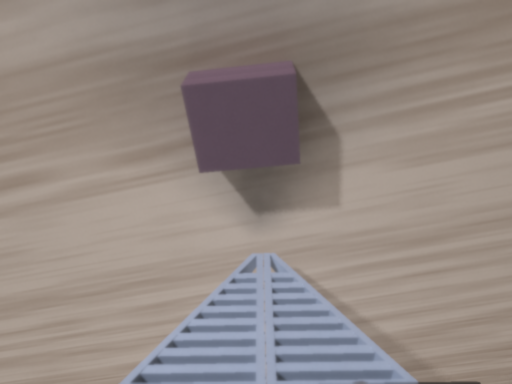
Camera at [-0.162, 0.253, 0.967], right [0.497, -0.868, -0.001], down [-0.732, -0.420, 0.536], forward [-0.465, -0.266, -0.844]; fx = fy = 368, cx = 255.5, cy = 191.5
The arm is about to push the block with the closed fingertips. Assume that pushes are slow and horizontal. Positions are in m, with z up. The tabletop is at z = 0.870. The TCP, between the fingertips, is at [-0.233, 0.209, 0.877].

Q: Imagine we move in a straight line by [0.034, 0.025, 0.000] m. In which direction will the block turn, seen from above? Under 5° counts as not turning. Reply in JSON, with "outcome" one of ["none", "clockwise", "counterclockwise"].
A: {"outcome": "none"}
